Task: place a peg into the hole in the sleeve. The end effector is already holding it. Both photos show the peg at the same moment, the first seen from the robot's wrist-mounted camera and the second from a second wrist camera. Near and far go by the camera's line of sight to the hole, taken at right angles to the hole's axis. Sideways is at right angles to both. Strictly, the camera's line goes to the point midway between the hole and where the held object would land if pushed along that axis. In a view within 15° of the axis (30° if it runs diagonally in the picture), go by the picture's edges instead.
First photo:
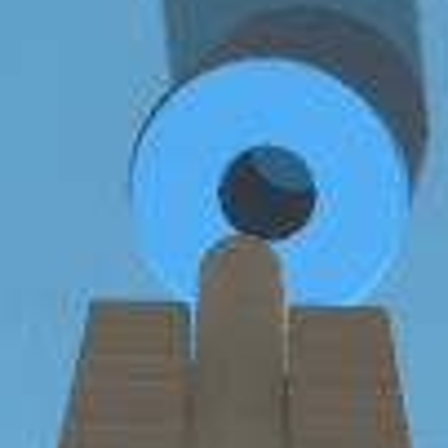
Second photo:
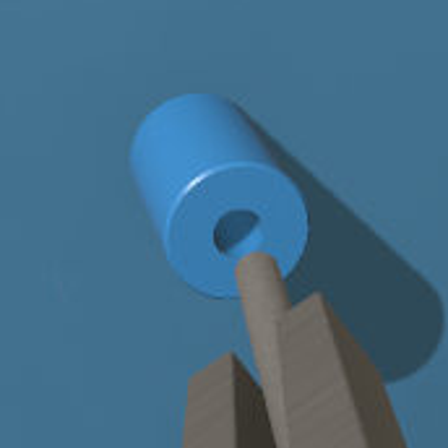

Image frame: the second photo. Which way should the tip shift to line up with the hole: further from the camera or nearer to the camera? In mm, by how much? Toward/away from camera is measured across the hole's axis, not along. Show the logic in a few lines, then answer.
Tip at [257, 272], hole at [238, 233]
Gap along the axis ≈ 15.0 mm
Pushed straight in, it lands at [228, 219]
Its miss has a component of 17.3 px nearer to the camera
Scale that way ≈ 7.36 px/mm
Offset = 17.3 / 7.36 = 2.4 mm
Answer: 2.4 mm further

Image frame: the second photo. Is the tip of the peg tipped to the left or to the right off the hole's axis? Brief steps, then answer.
Tip at [257, 272]
10 mm back along its center line: [268, 314]
If it were straight, that would be at [279, 312]
The difference has a component of 10.3 px to the left
At about 9.39 px/mm, that's 10.3 / 9.39 = 1.1 mm
Its tail end leans asin(1.1 / 10) = 6° that way, so its tip points to the right
Answer: right
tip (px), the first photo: [240, 275]
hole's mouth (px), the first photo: [267, 193]
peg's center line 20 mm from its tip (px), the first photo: [238, 367]
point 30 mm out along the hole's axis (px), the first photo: [213, 286]
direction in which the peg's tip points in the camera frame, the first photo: [-0.09, -0.29, 0.95]
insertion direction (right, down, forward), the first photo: [0.01, -0.23, 0.97]
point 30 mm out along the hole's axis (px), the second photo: [303, 349]
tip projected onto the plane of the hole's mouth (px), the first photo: [265, 229]
